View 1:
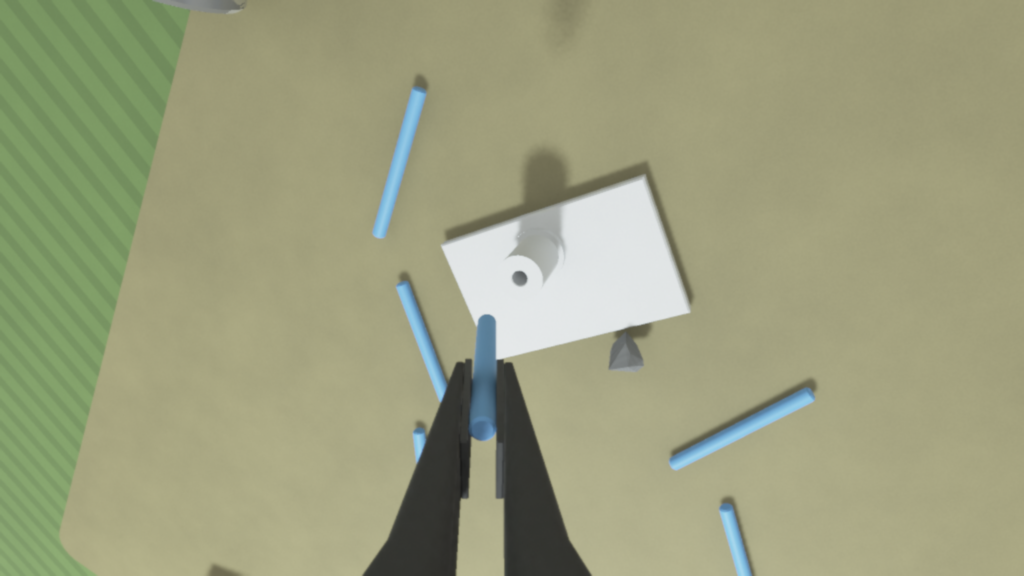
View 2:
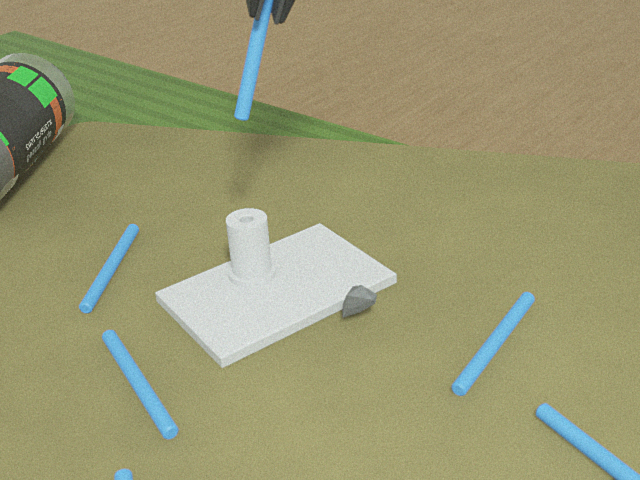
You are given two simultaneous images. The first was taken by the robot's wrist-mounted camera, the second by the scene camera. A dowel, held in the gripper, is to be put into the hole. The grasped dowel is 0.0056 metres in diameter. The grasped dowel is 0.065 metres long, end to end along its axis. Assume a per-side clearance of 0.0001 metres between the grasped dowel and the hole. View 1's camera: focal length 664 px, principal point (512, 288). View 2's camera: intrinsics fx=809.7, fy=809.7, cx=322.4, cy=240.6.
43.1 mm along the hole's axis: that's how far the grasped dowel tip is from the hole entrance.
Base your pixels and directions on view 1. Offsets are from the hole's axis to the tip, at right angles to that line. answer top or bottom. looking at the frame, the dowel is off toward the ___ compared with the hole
top

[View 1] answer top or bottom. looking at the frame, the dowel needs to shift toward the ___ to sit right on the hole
bottom

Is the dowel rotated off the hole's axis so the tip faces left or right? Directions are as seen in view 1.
Left

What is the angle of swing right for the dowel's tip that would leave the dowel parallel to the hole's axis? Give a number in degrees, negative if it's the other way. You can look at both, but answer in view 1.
18

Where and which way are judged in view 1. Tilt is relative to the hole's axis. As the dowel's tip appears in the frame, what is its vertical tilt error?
Tip tilted down

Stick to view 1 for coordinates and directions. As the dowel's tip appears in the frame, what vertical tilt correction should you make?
Tip tilted up
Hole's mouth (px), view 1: (519, 278)
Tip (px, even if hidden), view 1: (486, 322)
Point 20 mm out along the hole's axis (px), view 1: (502, 299)
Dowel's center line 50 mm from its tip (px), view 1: (483, 397)
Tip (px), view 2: (241, 118)
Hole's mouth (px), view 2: (246, 218)
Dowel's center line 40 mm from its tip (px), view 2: (262, 15)
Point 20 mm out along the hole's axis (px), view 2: (241, 175)
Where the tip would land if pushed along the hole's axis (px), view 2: (251, 214)
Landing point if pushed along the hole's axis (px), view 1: (526, 271)
